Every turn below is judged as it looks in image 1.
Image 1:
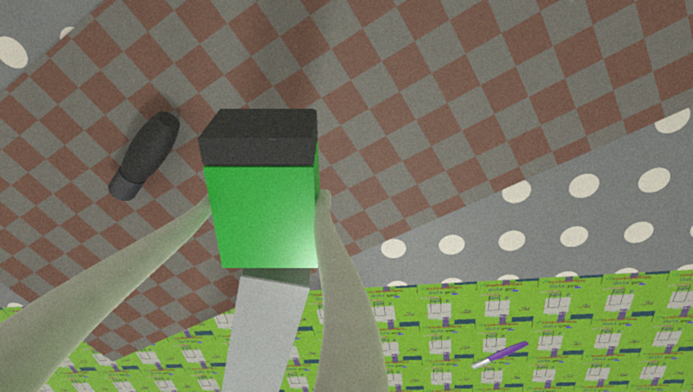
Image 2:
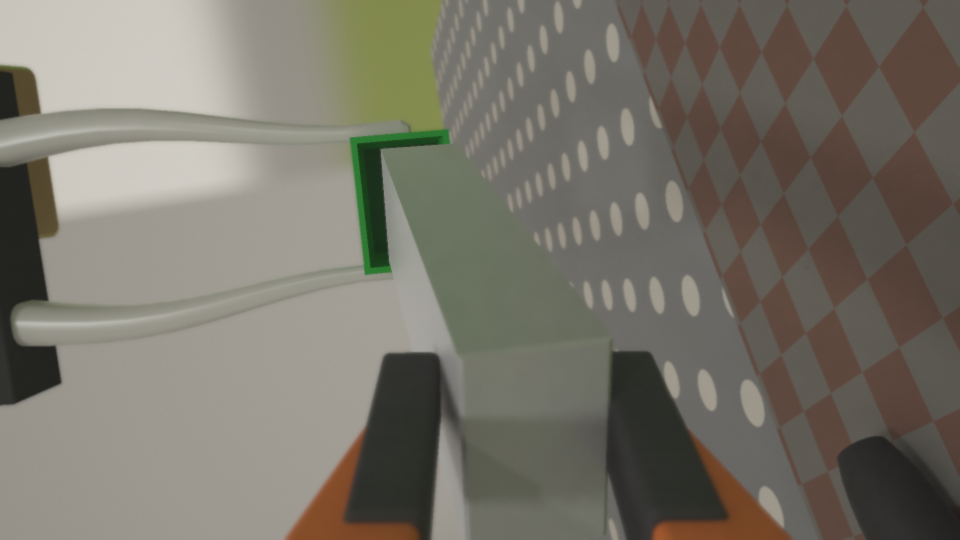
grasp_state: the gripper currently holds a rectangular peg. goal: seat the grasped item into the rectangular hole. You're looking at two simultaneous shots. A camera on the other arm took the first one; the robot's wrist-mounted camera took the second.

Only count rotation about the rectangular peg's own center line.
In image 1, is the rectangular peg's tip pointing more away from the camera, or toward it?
Toward
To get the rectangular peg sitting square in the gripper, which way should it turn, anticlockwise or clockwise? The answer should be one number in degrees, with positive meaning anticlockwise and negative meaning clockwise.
2
